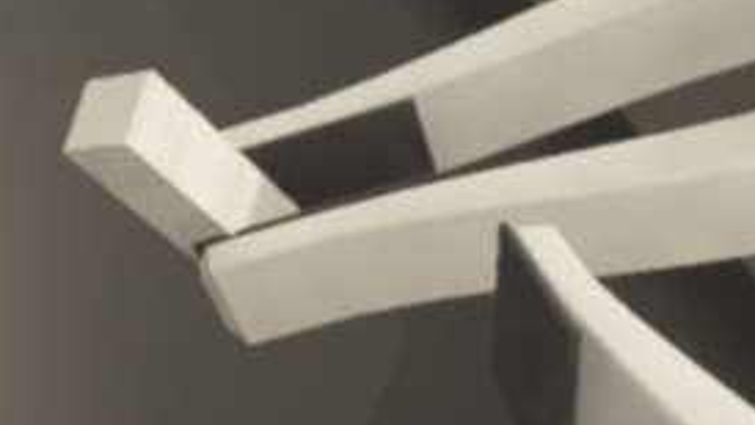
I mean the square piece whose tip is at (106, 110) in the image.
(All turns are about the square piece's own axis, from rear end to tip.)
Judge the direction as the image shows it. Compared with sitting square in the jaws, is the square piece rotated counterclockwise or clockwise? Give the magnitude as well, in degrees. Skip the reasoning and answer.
Clockwise, 26 degrees

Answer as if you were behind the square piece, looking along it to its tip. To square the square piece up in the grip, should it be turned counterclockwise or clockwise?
Clockwise

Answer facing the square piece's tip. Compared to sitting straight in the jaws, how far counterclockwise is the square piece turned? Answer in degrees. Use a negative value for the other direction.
-26

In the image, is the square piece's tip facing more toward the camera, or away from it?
Toward
